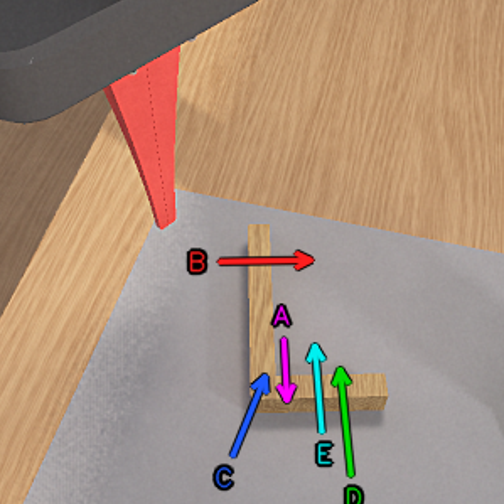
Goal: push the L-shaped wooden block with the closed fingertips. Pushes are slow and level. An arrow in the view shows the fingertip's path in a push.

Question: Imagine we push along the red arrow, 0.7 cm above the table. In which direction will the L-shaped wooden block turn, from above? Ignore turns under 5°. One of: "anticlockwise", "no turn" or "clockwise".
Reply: clockwise
